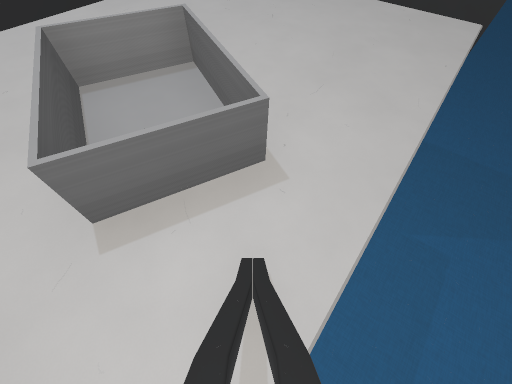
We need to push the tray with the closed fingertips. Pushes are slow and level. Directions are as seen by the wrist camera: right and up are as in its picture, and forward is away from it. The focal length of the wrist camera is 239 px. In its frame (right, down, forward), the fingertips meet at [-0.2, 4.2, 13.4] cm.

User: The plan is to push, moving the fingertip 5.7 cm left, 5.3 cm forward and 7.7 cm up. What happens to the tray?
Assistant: It slides along with almost no turn.
